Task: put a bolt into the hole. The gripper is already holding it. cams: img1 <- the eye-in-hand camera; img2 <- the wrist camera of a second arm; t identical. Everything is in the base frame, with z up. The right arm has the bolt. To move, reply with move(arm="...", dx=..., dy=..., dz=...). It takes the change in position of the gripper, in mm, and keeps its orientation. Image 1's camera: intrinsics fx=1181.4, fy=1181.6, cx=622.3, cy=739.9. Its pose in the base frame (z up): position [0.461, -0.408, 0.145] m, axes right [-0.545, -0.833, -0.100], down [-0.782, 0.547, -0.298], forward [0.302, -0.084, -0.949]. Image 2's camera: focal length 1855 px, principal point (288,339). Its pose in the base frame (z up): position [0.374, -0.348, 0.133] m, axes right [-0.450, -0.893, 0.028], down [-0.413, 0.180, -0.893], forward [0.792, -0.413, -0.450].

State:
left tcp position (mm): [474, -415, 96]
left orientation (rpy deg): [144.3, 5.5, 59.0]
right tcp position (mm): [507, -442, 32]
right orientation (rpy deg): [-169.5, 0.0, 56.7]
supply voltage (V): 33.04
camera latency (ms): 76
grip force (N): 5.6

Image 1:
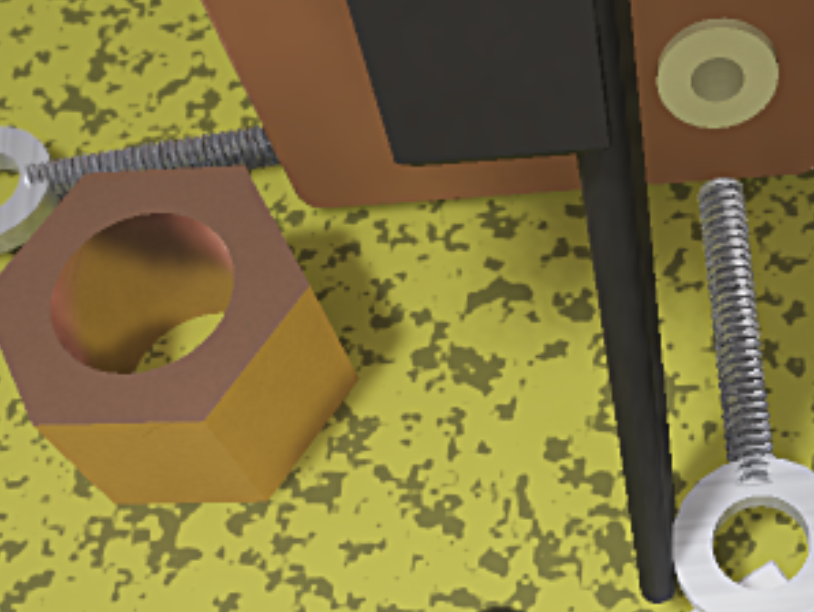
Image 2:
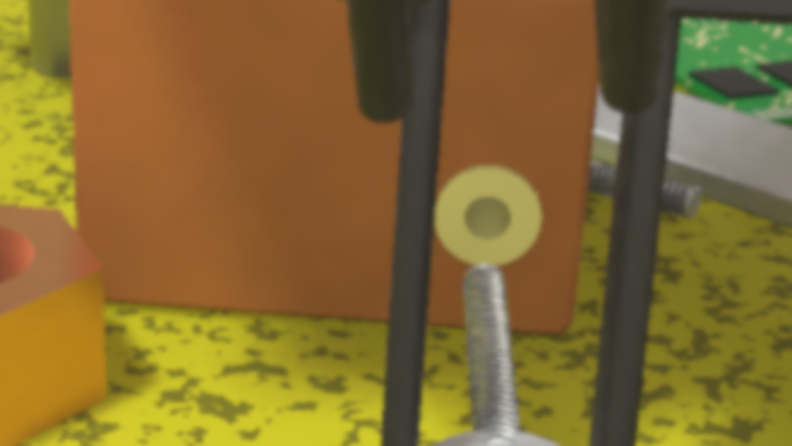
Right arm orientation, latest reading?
[-169.5, 0.0, 56.7]
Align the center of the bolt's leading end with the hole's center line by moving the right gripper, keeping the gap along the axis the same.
move(arm="right", dx=0, dy=0, dz=3)
